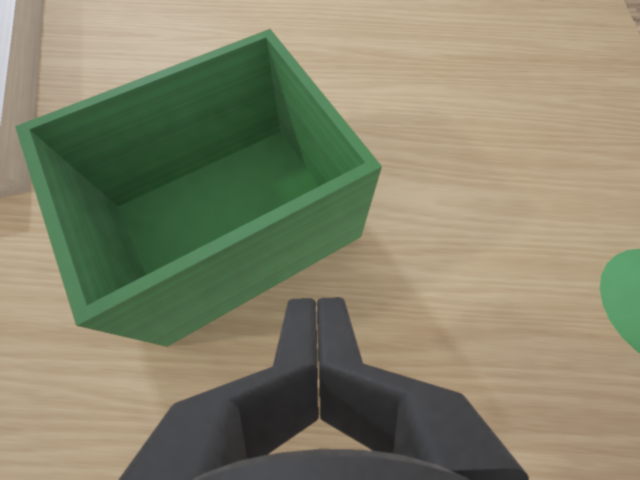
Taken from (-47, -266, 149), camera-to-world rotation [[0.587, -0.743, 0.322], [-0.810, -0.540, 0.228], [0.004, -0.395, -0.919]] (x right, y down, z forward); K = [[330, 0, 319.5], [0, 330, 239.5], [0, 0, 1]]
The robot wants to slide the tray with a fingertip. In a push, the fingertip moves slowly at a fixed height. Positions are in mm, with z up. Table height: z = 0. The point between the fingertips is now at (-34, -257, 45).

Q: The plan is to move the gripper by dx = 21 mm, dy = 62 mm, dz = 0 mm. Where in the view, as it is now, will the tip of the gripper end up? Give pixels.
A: (215, 179)

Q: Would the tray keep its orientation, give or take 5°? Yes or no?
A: Yes

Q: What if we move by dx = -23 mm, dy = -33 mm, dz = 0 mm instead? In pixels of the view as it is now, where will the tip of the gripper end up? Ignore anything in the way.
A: (365, 468)

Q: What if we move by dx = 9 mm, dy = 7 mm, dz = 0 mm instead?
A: (315, 288)
